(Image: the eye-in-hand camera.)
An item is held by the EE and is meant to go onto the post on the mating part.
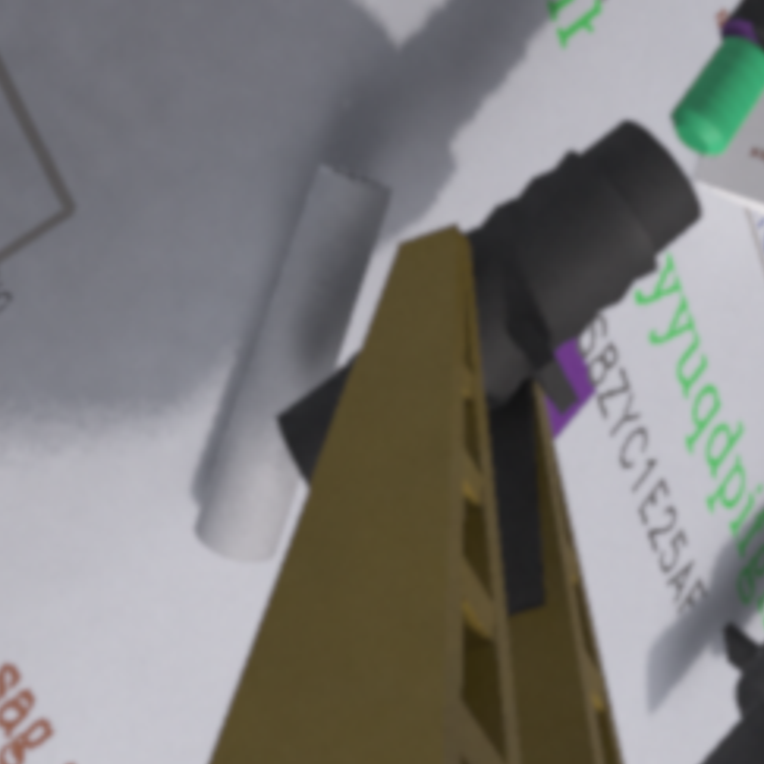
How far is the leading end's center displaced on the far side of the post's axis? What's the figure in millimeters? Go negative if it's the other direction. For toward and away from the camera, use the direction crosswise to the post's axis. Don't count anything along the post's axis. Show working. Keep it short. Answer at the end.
Leading end at [661, 168], post at [691, 140]
Gap along the axis ≈ 5.7 mm
Pushed straight on, it lands at [682, 137]
Its miss has a component of 3.4 px to the far side
Scale that way ≈ 3.11 px/mm
Offset = 3.4 / 3.11 = 1.1 mm
Answer: 1.1
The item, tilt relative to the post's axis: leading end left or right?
Right
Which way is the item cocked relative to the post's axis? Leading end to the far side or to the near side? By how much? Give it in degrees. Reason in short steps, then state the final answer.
If it were straight, the item would be seen about 66° from end-on
It's seen about 73° from end-on
Its rear end leans 73 - 66 = 7° to the far side, so its leading end points to the near side
Answer: Near side, 7°
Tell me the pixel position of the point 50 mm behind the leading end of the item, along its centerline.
[359, 413]
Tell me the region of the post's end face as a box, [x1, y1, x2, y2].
[674, 125, 708, 154]
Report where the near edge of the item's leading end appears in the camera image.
[670, 151]
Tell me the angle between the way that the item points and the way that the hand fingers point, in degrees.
62°
